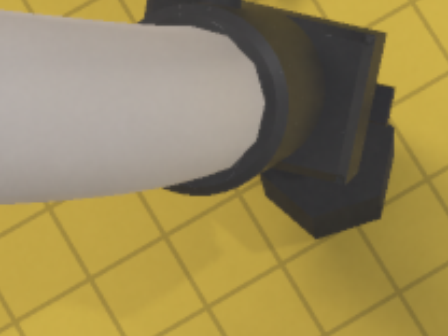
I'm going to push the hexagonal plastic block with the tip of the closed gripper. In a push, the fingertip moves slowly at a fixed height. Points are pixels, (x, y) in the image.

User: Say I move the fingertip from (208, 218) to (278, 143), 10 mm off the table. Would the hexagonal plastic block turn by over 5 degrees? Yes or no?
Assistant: Yes
